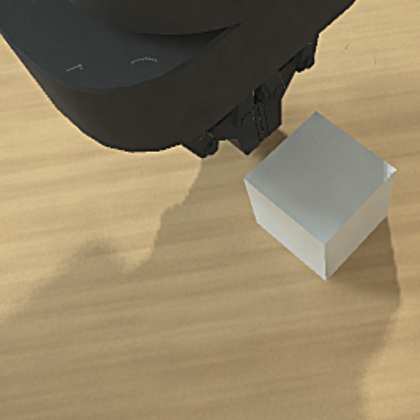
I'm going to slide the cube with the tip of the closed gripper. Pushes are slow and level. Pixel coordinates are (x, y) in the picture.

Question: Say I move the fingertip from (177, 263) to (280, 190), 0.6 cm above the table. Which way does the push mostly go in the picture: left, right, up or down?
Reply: right

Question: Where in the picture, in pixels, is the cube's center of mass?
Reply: (321, 198)

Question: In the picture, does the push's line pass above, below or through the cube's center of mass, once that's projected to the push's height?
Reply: Above it

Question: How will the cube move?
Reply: It slides, and turns clockwise by about 70° (seen from above).
